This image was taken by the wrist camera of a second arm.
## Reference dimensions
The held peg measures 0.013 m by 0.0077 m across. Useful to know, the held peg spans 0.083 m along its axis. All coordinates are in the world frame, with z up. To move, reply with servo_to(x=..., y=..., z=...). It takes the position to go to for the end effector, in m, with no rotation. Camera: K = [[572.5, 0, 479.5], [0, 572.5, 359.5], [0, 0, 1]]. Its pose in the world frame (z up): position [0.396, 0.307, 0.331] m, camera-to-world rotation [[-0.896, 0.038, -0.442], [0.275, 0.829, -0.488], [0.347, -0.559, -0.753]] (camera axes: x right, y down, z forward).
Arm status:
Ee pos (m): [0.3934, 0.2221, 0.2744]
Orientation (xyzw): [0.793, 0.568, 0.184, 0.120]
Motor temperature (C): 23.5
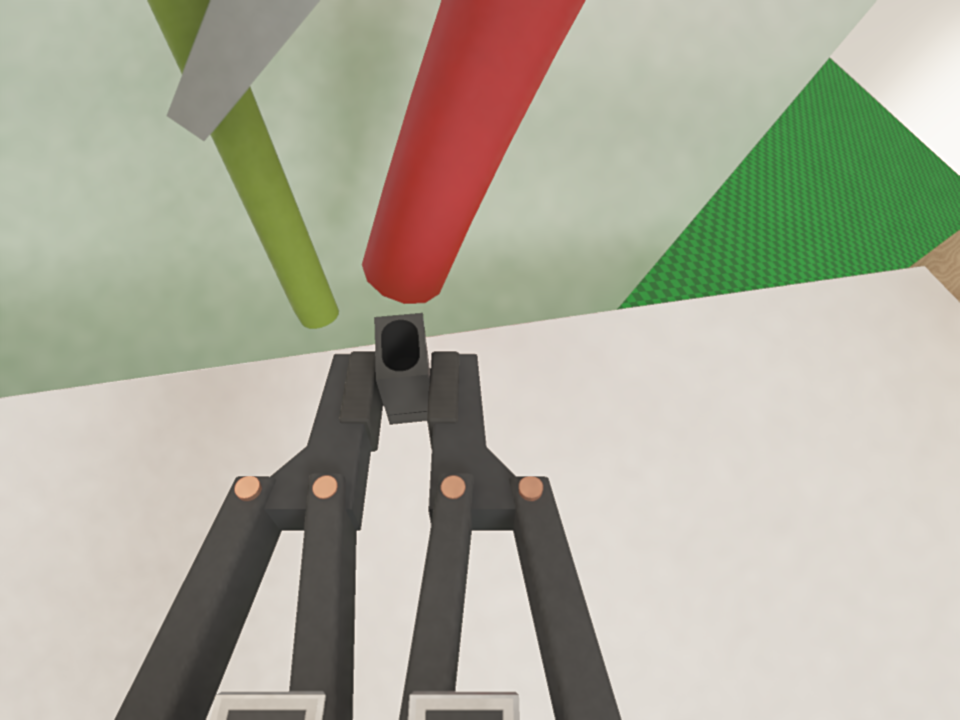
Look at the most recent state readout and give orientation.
[0.793, 0.568, 0.184, 0.120]

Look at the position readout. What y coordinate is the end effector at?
0.2221 m
